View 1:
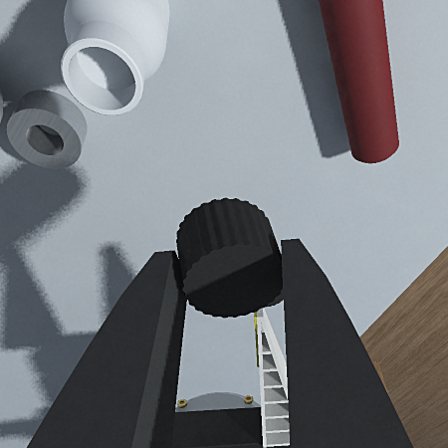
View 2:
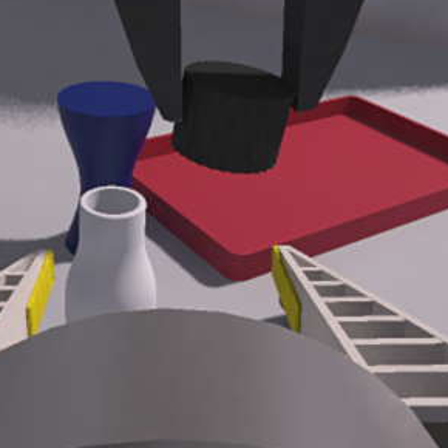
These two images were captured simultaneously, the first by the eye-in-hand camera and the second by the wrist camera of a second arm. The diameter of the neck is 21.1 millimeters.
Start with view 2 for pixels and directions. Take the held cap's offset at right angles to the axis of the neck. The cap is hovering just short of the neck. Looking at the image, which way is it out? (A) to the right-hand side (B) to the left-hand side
A
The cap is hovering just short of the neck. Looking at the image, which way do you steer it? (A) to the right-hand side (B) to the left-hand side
B
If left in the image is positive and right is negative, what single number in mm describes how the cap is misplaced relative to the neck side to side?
-30.7 mm
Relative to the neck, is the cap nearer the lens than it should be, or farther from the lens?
Nearer
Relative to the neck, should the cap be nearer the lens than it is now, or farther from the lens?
Farther
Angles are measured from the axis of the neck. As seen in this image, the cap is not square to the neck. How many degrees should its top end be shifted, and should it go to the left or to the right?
6.7 degrees, to the left
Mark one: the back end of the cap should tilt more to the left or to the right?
left
